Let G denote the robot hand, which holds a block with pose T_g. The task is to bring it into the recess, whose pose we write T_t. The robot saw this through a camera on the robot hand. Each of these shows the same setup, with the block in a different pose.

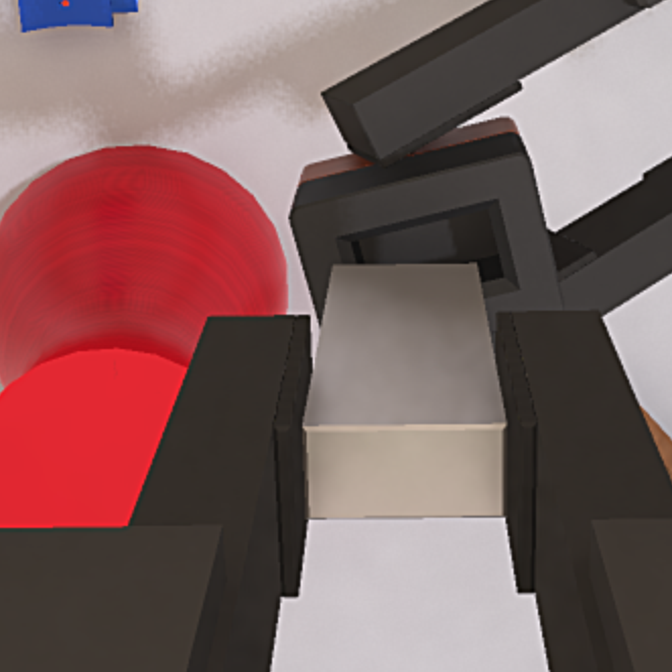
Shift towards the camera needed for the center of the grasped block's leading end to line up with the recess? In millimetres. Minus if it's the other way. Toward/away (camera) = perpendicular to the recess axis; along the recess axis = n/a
1.7

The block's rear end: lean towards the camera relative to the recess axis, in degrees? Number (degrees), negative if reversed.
2

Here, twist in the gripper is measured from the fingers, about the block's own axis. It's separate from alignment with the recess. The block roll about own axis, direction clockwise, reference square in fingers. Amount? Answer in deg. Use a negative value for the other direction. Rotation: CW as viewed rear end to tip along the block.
0

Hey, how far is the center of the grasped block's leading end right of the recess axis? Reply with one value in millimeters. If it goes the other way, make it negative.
-3.3

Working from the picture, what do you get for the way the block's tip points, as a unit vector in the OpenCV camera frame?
[0.01, -0.24, 0.97]

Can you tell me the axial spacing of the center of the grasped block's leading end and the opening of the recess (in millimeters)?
8.6 mm

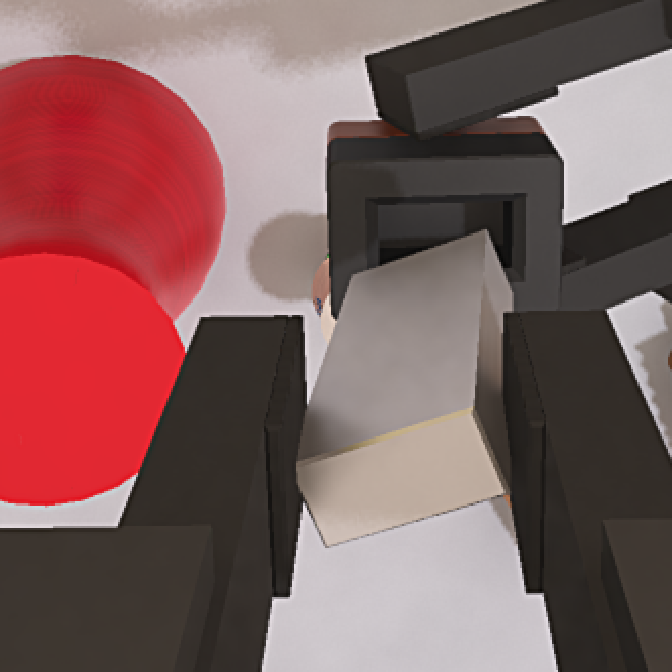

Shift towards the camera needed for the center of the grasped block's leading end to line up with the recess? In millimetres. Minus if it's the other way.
-0.7

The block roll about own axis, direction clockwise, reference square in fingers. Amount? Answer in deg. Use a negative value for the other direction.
-21

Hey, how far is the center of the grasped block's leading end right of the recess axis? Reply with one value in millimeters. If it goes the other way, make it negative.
-3.2

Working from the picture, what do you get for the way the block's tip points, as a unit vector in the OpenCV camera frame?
[0.10, -0.29, 0.95]

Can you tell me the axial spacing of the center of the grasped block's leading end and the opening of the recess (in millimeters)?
16.8 mm

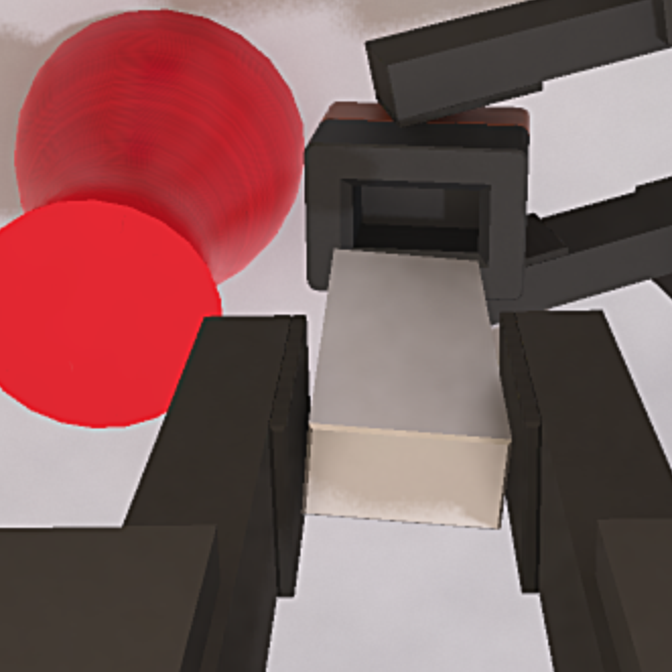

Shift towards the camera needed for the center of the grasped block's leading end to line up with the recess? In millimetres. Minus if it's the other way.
-2.1

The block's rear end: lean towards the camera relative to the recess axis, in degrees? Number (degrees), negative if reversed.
5

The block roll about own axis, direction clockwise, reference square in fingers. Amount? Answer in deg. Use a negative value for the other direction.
6

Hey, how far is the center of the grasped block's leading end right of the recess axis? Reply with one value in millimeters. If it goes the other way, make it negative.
0.7

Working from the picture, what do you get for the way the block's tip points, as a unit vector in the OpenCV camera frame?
[0.00, -0.27, 0.96]

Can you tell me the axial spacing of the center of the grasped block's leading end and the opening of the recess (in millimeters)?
28.0 mm

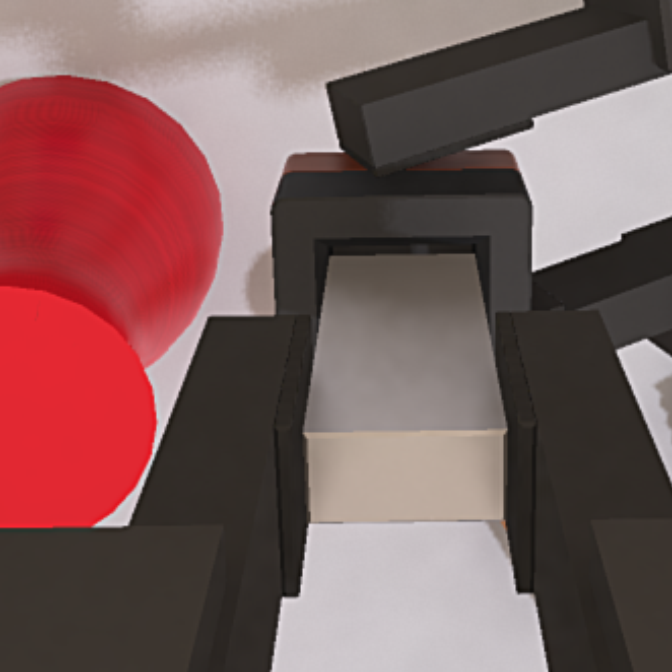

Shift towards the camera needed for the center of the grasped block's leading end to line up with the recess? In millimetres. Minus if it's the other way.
0.0

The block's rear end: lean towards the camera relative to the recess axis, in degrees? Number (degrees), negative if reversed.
0

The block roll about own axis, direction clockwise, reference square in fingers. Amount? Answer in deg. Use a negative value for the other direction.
0

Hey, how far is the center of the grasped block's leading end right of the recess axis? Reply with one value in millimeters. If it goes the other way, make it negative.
0.0

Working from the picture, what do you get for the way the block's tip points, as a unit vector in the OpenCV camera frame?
[0.00, -0.27, 0.96]

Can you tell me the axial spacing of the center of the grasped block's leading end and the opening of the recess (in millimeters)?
0.6 mm

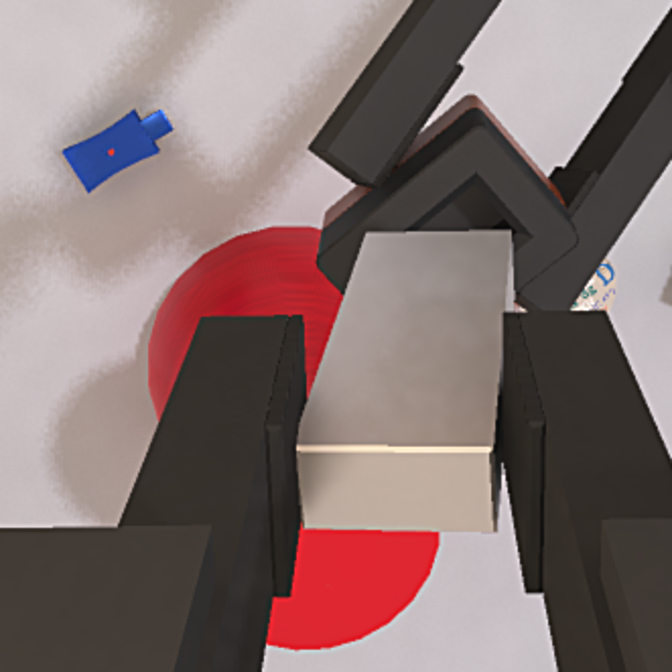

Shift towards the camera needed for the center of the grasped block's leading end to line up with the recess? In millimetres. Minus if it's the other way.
-8.2

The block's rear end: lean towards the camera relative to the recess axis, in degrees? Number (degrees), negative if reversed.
-5

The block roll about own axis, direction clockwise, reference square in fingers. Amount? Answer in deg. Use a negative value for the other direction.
-3

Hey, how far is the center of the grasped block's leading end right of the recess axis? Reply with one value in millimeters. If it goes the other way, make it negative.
-1.1

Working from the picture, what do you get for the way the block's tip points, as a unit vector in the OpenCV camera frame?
[0.13, -0.37, 0.92]

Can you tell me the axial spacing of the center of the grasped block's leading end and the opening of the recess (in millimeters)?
27.3 mm

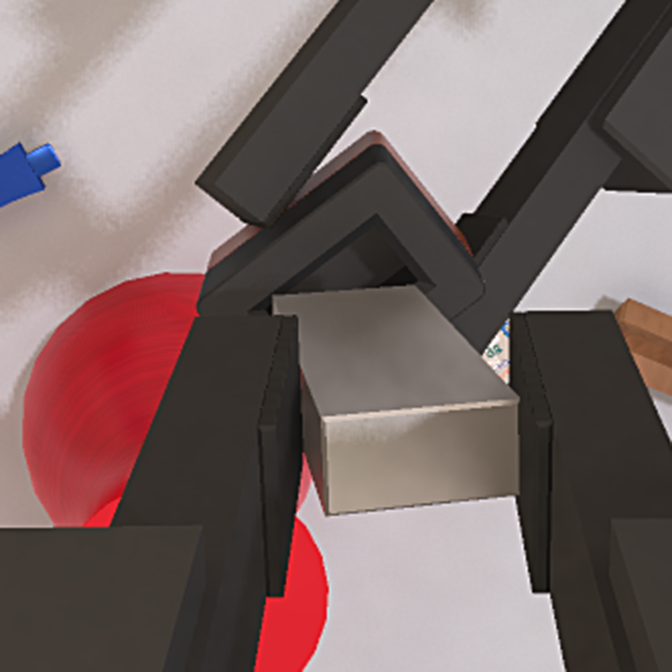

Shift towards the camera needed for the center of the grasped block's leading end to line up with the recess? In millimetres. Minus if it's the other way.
0.0

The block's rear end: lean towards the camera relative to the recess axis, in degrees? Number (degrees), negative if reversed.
5

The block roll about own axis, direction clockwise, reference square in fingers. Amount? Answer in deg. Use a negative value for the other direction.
-1

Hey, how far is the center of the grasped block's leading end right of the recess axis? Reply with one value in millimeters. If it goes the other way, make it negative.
0.3

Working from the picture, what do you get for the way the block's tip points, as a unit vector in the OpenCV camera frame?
[-0.19, -0.13, 0.97]

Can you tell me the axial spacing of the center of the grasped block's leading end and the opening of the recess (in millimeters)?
10.5 mm

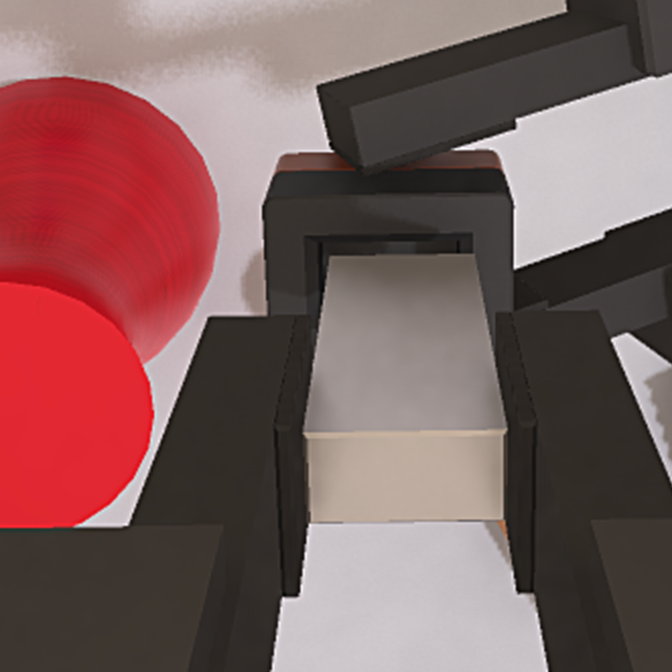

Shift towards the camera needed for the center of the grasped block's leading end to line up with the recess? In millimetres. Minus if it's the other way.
-1.6

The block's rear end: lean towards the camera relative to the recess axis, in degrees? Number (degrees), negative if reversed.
0

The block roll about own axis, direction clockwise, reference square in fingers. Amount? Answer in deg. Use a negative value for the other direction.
0

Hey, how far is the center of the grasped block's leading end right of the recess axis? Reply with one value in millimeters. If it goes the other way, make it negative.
1.8

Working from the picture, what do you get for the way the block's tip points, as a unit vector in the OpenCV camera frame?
[0.00, -0.27, 0.96]

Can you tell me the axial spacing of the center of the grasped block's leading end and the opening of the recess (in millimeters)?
6.7 mm

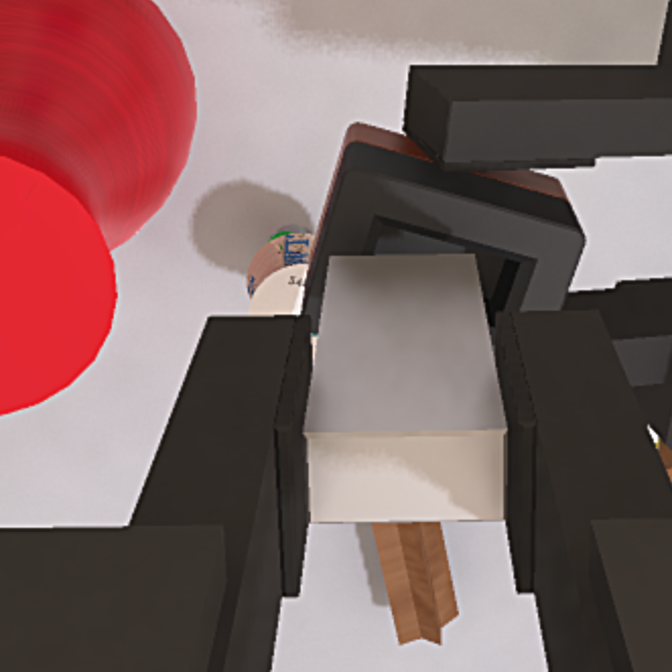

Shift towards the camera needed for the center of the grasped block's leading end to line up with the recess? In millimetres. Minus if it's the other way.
-1.6

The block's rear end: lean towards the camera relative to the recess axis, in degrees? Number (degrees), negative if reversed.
2

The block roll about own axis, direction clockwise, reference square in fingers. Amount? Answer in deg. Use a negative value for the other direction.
0

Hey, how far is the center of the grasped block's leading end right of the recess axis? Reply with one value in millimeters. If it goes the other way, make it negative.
-5.4

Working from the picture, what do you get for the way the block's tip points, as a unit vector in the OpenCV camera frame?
[0.00, -0.27, 0.96]

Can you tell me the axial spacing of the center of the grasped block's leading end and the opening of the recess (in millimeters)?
4.6 mm
